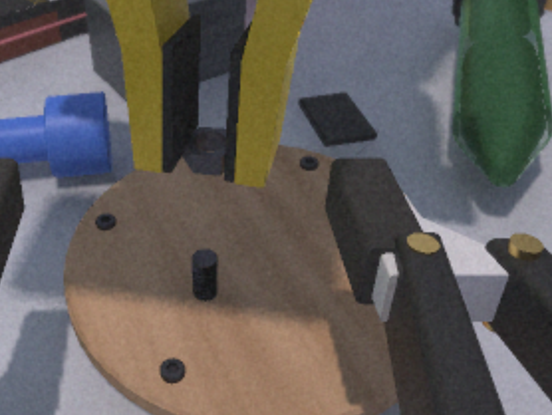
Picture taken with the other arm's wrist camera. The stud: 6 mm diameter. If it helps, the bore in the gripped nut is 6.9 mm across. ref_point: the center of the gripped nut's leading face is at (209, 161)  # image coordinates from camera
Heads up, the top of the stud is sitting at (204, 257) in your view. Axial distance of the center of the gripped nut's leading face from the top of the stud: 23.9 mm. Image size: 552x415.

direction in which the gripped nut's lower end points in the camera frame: [0.01, 0.78, 0.62]
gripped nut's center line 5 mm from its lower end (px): (210, 141)
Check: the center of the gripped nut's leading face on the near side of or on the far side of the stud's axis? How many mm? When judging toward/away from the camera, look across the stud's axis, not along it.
4.6 mm to the far side
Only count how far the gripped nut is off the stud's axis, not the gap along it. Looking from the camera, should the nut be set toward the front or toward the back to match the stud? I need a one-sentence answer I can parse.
It should be set toward the front.
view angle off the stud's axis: 44°
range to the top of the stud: 14.7 cm
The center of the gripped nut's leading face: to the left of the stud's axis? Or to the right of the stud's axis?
right
